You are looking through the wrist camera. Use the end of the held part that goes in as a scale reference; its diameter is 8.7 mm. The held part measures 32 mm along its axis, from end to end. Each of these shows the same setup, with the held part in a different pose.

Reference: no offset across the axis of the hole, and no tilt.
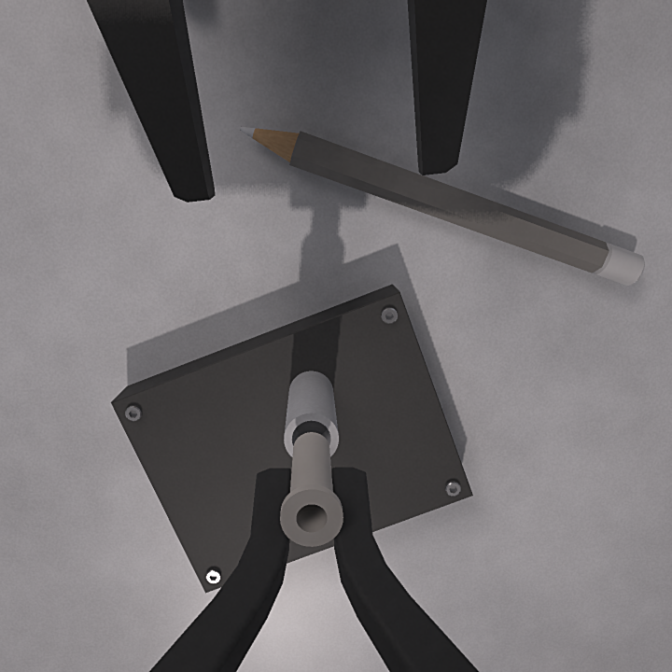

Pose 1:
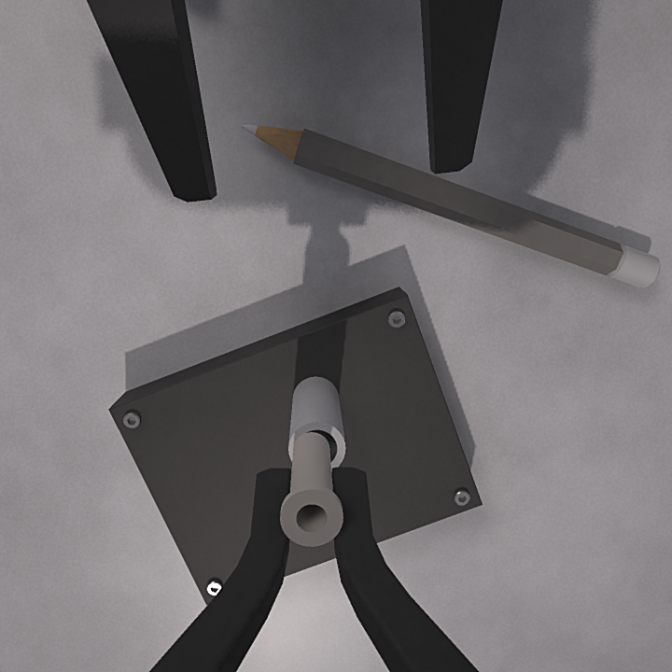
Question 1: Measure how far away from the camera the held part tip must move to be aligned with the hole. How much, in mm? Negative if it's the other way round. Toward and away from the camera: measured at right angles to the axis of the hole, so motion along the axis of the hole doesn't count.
0
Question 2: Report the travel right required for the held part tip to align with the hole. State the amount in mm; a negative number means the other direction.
1
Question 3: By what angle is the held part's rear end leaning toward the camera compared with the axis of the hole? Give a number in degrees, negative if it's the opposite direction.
0

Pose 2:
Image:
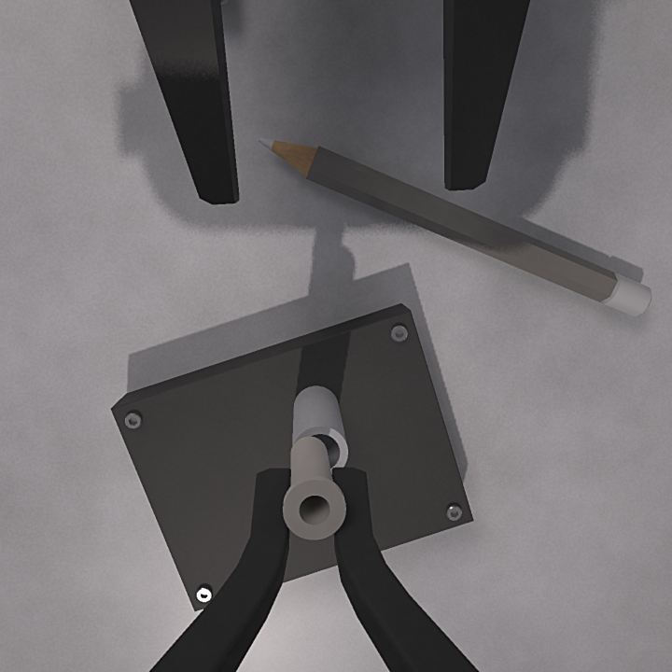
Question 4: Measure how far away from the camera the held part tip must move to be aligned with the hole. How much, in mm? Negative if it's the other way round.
1
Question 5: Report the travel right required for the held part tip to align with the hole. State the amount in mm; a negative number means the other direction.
3
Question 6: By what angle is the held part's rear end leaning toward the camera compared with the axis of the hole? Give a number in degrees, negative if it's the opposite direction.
3

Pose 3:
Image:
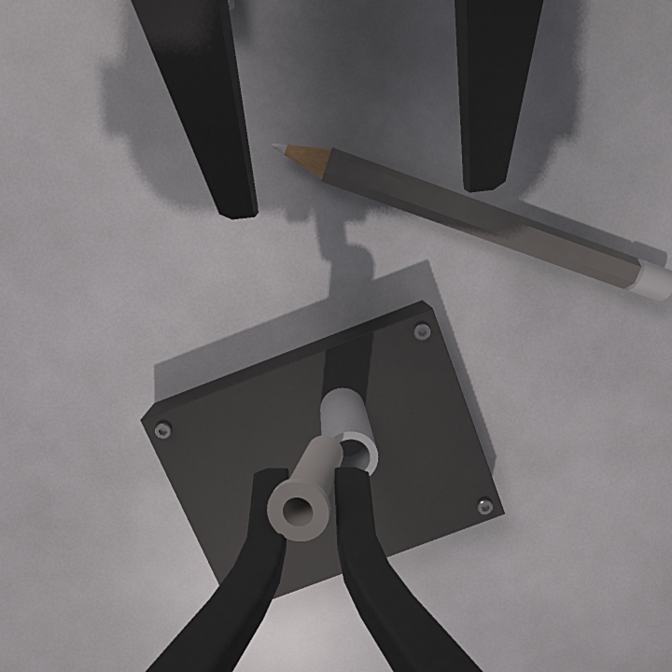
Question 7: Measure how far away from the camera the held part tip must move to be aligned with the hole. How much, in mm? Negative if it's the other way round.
3
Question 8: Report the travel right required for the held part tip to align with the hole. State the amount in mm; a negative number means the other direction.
6
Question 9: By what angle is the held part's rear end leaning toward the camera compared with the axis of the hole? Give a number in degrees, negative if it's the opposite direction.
4

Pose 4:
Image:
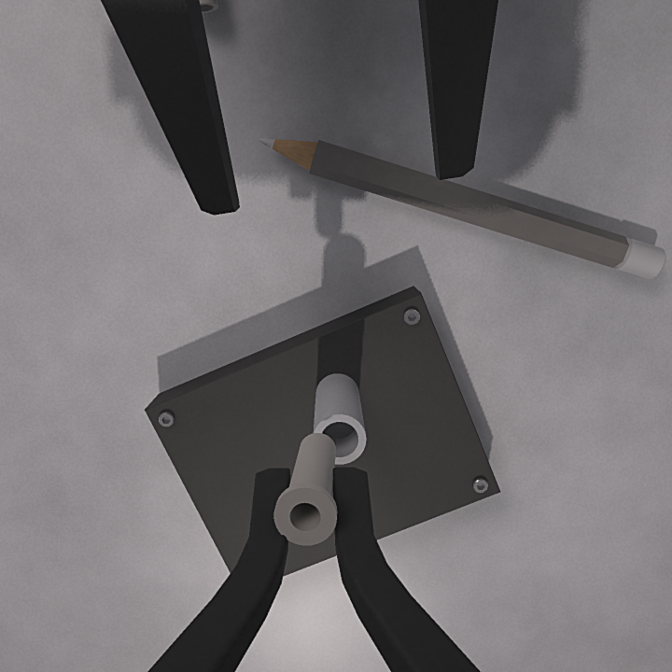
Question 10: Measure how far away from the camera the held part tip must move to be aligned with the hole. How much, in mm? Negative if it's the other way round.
2
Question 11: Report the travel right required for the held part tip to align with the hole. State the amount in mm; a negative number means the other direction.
5
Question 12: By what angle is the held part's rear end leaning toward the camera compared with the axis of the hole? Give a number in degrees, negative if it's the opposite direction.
1

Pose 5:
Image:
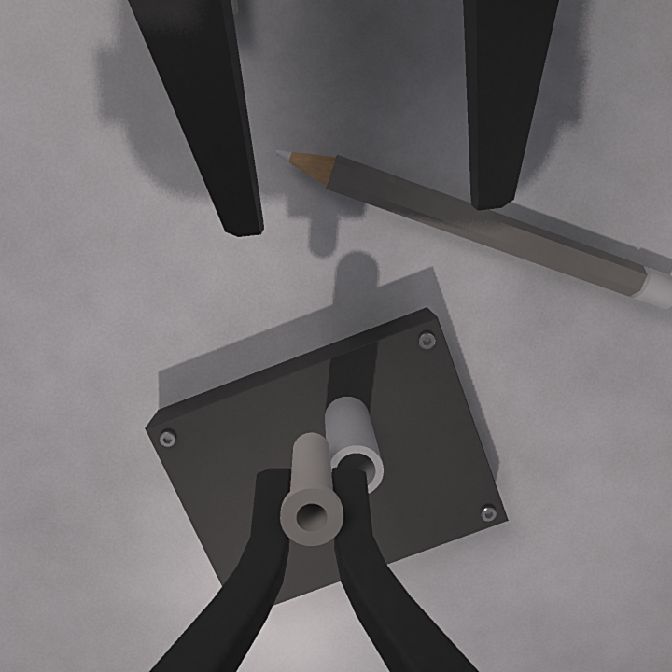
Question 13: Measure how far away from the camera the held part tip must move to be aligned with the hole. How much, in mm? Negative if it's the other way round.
8
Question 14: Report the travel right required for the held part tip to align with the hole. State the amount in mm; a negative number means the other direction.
10
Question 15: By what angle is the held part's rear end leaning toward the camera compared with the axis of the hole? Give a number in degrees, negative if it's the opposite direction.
0

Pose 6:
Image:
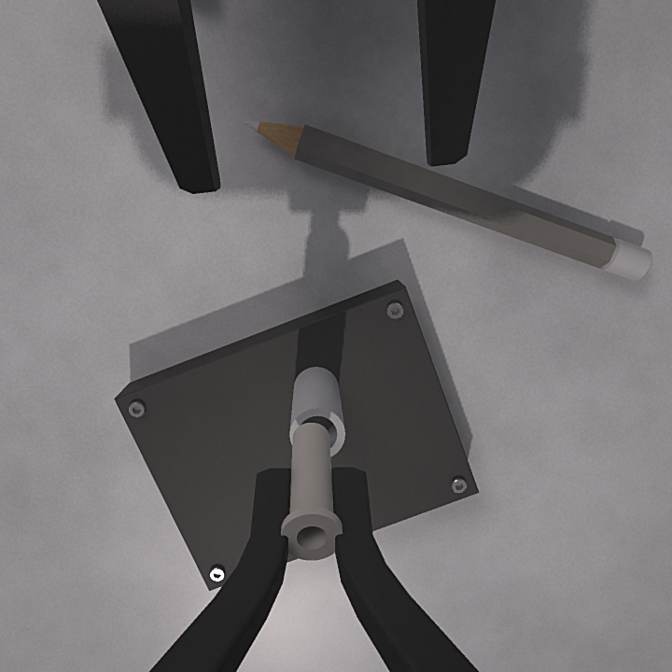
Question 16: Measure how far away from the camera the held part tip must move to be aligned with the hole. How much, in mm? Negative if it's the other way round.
1
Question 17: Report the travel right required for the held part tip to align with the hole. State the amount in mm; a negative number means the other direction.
2
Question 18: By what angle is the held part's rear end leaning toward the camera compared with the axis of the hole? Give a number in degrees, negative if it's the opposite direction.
-14

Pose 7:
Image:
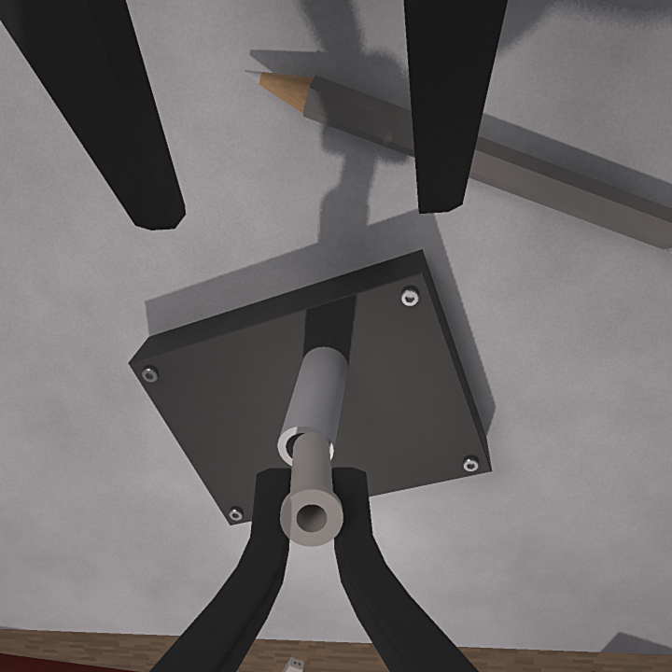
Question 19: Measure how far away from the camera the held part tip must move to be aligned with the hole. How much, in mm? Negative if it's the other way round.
2
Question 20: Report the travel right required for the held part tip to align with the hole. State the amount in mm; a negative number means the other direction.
-1
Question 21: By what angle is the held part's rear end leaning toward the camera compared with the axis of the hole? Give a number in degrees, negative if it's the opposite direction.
18
